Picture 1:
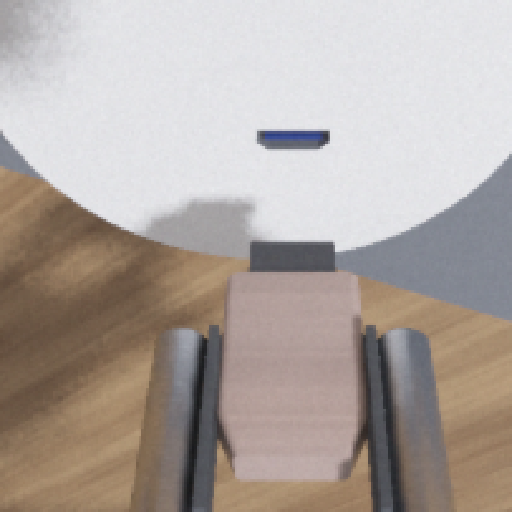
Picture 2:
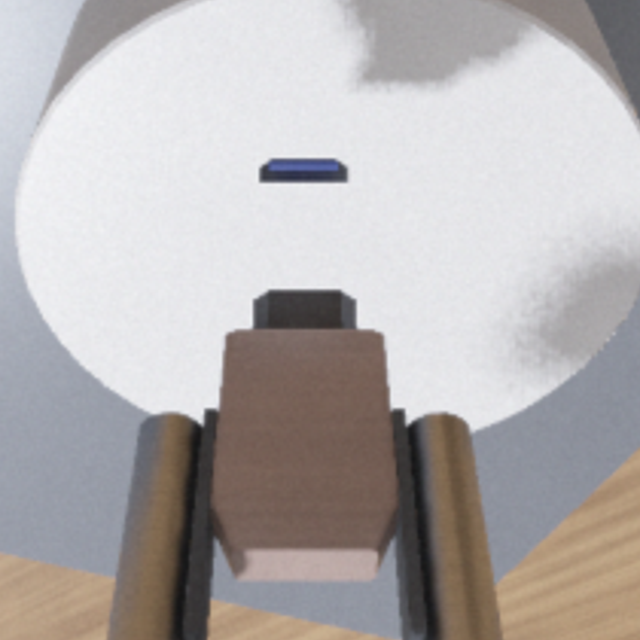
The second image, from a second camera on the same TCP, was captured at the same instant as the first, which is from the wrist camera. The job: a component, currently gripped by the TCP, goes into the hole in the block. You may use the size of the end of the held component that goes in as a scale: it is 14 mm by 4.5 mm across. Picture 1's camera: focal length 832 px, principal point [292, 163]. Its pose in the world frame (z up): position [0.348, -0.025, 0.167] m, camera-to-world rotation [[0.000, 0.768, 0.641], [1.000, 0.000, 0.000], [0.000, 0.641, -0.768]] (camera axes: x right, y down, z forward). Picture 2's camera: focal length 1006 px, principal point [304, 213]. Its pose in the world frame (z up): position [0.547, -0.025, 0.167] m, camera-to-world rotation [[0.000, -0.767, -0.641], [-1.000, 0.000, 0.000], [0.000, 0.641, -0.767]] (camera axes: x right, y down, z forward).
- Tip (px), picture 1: [292, 248]
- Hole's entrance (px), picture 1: [293, 140]
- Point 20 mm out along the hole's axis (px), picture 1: [293, 209]
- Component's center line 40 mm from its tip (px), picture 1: [292, 467]
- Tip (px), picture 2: [304, 300]
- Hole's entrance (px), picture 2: [303, 170]
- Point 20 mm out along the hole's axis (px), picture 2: [303, 254]
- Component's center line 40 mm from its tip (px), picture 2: [304, 565]
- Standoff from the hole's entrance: 0.030 m
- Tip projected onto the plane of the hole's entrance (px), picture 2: [304, 169]
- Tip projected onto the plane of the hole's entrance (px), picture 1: [292, 140]
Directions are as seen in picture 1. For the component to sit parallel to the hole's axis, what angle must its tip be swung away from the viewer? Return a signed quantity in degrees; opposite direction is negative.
0
